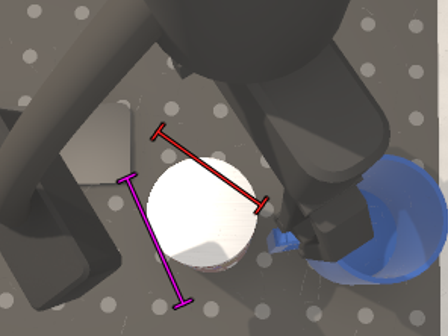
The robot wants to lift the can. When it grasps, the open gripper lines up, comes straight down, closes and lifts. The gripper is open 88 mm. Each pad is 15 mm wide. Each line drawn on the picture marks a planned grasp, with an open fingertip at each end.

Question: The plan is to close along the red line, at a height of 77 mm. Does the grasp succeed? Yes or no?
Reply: No
